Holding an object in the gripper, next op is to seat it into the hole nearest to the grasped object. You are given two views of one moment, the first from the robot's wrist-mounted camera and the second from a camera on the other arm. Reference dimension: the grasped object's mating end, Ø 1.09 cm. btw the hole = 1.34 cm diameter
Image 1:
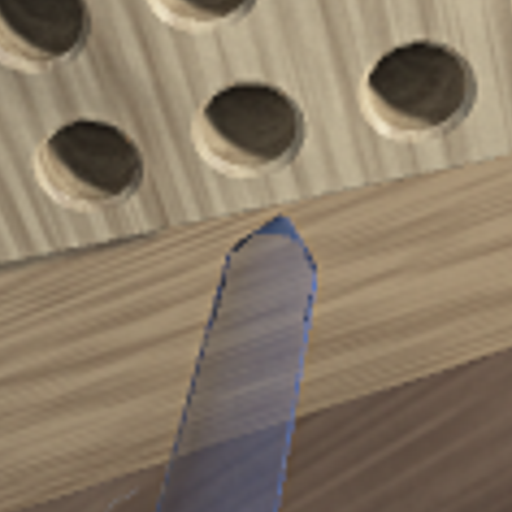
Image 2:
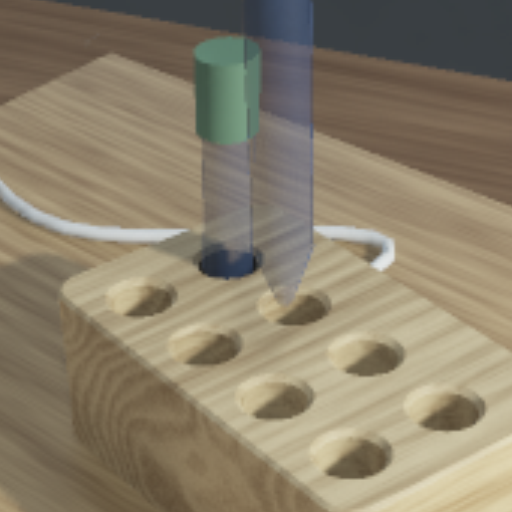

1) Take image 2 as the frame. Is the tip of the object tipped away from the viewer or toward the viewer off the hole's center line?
Toward
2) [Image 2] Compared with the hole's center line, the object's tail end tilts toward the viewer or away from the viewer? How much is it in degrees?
Away, 7 degrees
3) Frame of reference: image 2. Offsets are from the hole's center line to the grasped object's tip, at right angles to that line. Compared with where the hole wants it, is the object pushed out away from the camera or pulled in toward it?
Pulled in
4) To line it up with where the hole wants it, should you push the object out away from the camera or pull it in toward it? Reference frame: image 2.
Push out
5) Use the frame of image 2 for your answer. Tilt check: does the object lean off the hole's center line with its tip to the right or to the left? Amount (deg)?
Right, 3 degrees
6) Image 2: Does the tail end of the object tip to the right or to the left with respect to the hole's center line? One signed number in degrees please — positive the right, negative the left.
-3
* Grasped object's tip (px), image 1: x=281, y=224
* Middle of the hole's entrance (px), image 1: x=248, y=130
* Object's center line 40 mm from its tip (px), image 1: x=229, y=457
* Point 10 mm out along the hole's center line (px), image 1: x=247, y=168
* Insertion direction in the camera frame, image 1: [0.06, -0.50, 0.87]
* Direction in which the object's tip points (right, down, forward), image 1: [0.20, -0.49, 0.85]
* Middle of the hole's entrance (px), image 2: x=274, y=396
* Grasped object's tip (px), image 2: x=284, y=302
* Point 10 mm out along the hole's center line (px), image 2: x=275, y=351
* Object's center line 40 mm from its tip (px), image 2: x=277, y=60
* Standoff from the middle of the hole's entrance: 22.6 mm
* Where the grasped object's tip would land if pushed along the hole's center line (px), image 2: x=281, y=408
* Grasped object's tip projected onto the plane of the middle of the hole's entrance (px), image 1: x=280, y=132
